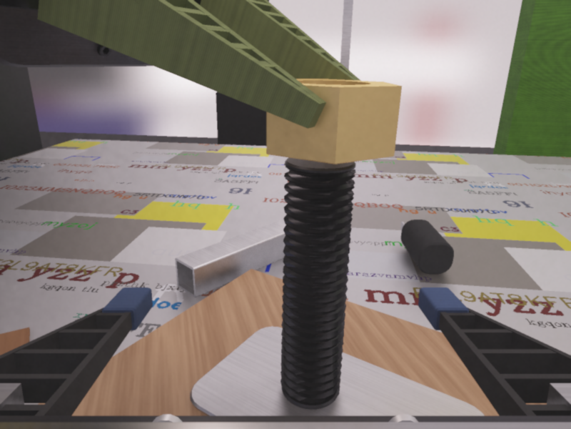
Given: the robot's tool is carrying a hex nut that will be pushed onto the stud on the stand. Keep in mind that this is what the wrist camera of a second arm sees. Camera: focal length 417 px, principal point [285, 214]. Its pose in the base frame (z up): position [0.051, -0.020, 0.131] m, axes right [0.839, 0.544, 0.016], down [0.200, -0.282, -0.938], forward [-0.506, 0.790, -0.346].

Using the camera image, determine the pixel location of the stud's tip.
[320, 160]
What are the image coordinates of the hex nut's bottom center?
[326, 148]
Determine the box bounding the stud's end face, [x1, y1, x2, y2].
[287, 153, 354, 168]
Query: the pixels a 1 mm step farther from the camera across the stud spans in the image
0.7
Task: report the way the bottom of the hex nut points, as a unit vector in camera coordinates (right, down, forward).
[-0.02, 0.94, 0.35]
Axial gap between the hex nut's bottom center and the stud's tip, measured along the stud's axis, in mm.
3.8 mm
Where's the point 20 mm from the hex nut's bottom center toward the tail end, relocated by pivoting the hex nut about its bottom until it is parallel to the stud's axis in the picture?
[329, 83]
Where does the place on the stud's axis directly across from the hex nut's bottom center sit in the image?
[320, 148]
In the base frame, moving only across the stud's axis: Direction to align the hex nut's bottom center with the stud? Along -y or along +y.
-y
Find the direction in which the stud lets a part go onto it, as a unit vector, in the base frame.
[0.00, 0.00, -1.00]
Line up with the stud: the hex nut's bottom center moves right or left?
left
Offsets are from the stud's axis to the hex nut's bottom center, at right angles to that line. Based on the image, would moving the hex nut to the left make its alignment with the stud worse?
No
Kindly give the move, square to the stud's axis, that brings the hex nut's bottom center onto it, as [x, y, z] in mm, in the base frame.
[-0.9, -2.2, 0.0]
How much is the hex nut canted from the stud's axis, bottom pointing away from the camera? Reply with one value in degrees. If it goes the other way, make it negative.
0
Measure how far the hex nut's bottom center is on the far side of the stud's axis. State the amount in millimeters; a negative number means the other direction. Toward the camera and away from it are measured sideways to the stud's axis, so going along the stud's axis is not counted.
+1.6
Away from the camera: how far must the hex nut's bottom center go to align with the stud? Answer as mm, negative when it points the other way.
-1.6
